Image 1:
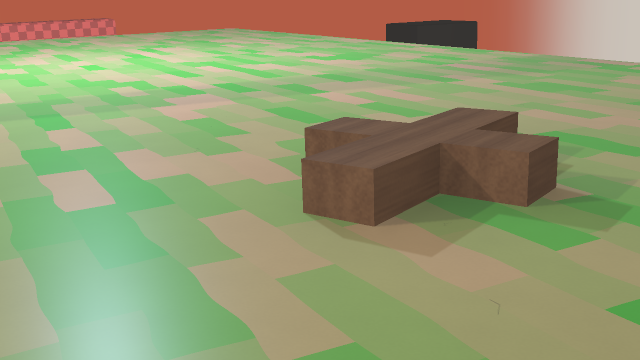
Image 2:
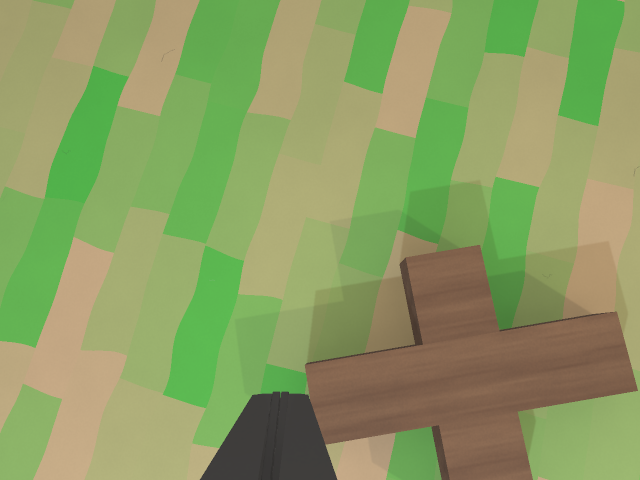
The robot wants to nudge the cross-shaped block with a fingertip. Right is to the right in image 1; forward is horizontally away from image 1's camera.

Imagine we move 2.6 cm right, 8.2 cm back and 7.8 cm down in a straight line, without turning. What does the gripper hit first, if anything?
Nothing
